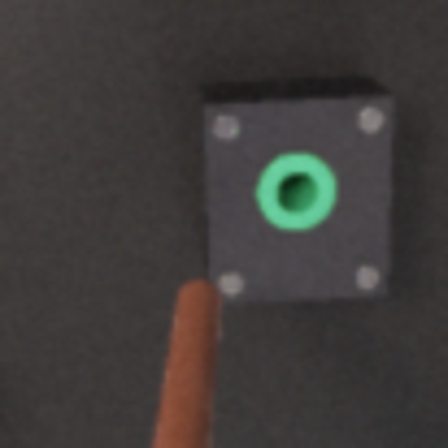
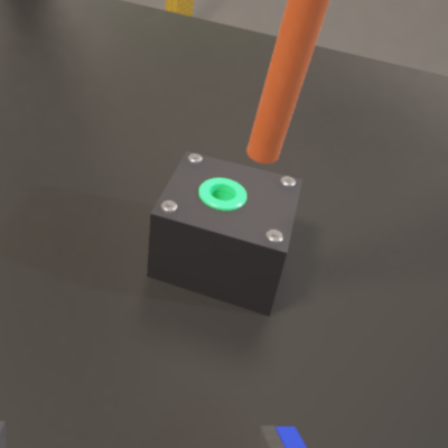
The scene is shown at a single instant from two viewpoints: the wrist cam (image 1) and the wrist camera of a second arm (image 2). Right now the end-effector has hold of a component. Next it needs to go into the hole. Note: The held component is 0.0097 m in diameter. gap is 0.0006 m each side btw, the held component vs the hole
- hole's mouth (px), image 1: [297, 192]
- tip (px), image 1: [199, 300]
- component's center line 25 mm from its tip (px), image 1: [194, 348]
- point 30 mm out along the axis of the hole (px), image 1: [312, 223]
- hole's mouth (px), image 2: [223, 192]
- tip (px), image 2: [262, 153]
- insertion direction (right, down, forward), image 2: [-0.04, 0.83, 0.55]
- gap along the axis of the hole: 39.5 mm
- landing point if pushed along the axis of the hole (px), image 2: [243, 245]
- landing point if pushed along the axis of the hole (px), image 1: [194, 251]
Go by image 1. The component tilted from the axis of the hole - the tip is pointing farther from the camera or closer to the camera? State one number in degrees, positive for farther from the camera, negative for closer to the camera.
-2.9
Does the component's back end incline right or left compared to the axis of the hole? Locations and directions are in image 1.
left
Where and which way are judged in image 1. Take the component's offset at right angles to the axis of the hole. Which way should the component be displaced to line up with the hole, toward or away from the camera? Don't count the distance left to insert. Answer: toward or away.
toward
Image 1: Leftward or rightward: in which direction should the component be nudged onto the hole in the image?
Rightward
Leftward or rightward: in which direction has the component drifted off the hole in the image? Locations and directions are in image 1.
Leftward
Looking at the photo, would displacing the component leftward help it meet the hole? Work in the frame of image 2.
Yes
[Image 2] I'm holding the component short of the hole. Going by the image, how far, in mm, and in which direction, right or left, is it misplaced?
10.9 mm, right
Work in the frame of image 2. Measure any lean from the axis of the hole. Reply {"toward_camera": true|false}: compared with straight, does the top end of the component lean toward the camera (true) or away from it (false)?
{"toward_camera": true}
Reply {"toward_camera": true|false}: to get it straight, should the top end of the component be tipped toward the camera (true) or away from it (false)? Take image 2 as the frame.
{"toward_camera": false}
